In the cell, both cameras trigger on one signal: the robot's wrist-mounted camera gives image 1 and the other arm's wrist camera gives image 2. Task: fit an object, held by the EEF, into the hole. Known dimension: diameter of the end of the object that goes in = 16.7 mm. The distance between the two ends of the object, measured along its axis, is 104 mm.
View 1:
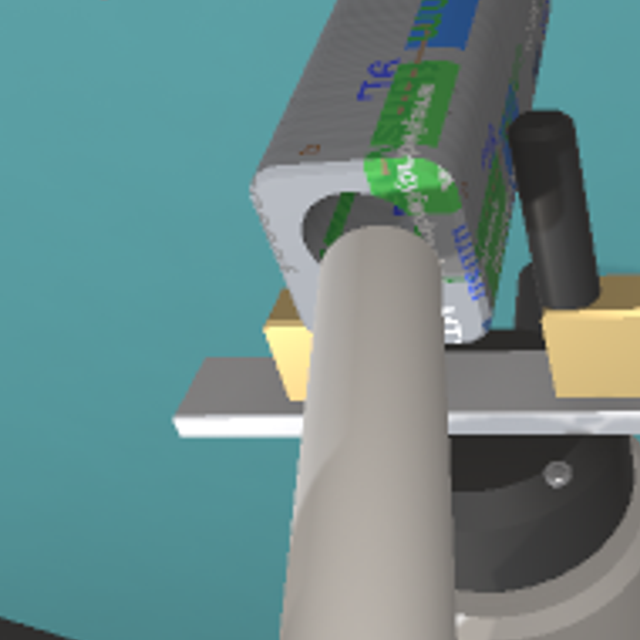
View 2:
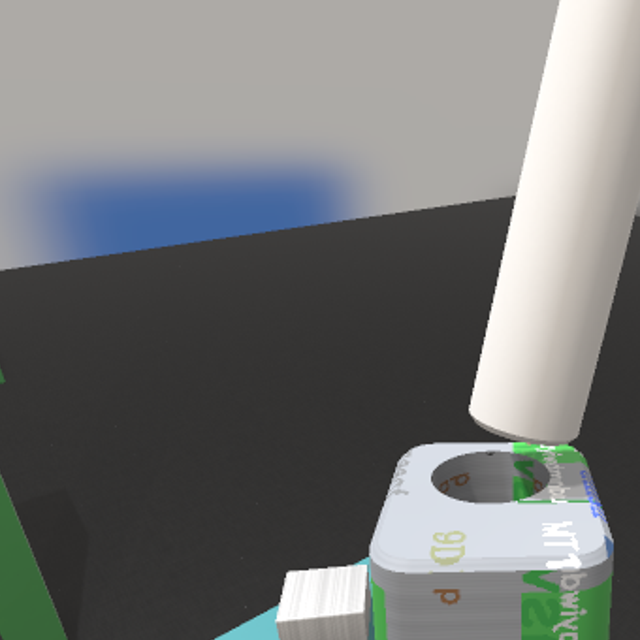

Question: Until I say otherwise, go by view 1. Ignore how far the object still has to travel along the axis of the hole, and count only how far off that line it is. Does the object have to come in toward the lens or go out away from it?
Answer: out

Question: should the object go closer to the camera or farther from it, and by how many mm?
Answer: farther from the camera, 2.8 mm

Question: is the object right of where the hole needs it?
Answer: yes

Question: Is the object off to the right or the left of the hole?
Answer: It's off to the right.

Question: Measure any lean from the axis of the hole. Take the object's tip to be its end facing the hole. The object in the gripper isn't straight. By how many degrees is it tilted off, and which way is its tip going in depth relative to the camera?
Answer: 10°, tip away from the camera
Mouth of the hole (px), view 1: [362, 239]
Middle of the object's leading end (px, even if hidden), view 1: [381, 271]
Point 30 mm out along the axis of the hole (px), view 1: [307, 403]
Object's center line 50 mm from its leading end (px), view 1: [371, 573]
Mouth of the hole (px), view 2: [491, 475]
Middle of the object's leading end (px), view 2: [522, 427]
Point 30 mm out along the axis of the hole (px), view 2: [490, 276]
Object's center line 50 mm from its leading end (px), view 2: [605, 79]
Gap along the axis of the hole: 7.5 mm
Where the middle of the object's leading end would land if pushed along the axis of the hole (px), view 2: [521, 472]
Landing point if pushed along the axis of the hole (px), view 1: [392, 234]

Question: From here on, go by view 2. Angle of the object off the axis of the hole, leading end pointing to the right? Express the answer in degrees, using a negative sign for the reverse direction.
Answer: -13
